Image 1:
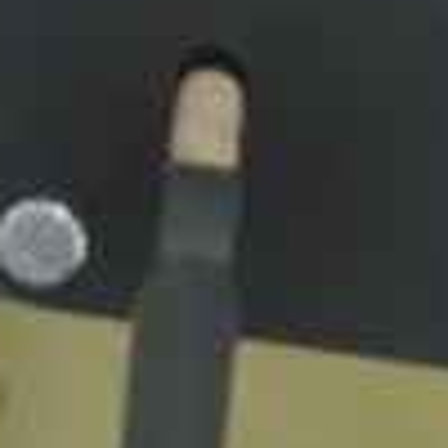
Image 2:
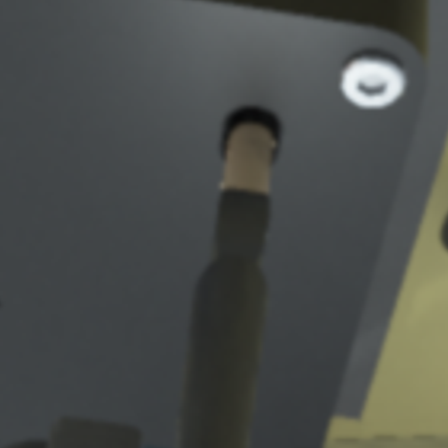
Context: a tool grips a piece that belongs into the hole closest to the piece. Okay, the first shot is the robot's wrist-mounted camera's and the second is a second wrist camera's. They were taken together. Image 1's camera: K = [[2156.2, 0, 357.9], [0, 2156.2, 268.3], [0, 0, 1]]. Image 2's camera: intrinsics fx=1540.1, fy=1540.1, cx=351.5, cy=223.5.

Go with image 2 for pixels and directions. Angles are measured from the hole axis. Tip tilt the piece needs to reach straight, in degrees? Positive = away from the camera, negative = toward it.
-16°
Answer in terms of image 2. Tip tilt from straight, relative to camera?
16° away from the camera.
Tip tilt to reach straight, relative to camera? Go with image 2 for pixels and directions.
16° toward the camera.
